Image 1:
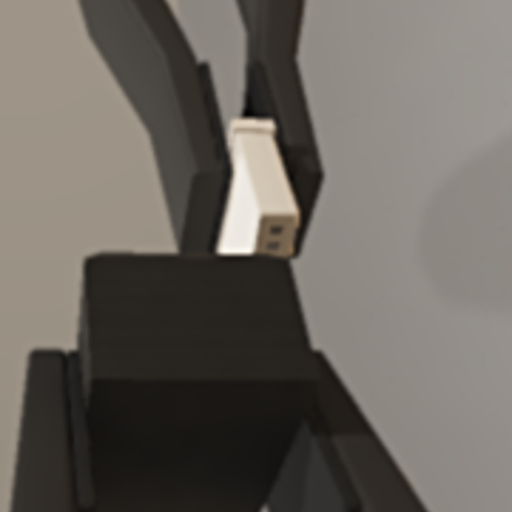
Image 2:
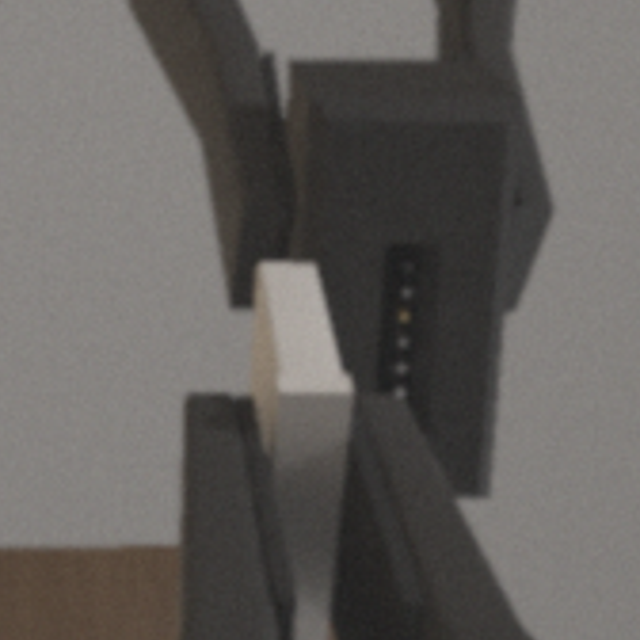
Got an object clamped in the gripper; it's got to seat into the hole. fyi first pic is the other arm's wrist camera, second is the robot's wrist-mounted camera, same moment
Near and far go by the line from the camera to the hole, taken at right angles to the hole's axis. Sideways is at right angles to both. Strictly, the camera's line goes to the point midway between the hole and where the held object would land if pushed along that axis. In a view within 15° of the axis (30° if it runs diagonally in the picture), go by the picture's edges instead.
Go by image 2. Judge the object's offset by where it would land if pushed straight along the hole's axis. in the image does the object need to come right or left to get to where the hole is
right
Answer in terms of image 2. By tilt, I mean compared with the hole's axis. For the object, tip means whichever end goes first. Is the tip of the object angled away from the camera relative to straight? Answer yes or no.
no
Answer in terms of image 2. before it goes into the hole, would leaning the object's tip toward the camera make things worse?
yes
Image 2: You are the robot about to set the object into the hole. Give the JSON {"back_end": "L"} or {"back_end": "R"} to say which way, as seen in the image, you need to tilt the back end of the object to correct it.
{"back_end": "R"}
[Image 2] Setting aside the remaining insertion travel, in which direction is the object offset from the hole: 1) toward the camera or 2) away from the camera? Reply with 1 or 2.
1
